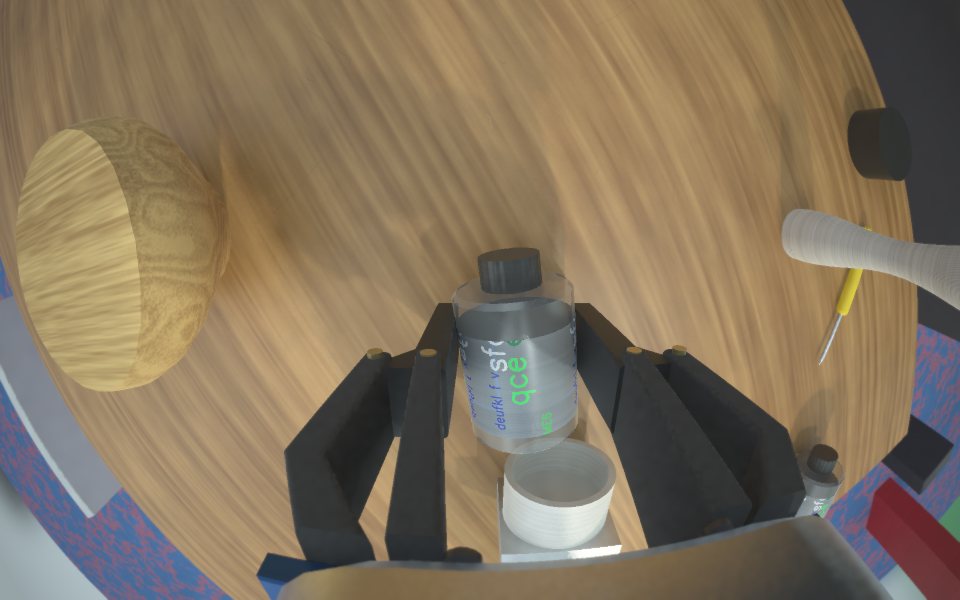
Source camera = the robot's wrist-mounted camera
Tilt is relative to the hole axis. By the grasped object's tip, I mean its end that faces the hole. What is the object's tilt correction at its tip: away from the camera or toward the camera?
The tip needs 4° toward the camera.

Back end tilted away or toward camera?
toward
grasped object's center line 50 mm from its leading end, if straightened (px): (530, 315)
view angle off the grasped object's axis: 54 degrees
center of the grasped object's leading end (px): (525, 422)
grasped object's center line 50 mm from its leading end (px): (515, 318)

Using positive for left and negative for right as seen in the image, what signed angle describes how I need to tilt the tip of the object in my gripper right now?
7°

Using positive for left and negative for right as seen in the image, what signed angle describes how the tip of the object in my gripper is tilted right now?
-7°
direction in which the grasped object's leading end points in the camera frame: [0.13, 0.94, 0.30]
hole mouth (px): (560, 468)

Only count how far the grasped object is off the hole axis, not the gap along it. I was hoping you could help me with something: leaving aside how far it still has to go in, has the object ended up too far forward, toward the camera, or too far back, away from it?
forward

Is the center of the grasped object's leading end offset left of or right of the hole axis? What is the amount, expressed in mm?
left, 19 mm
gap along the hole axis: 30 mm
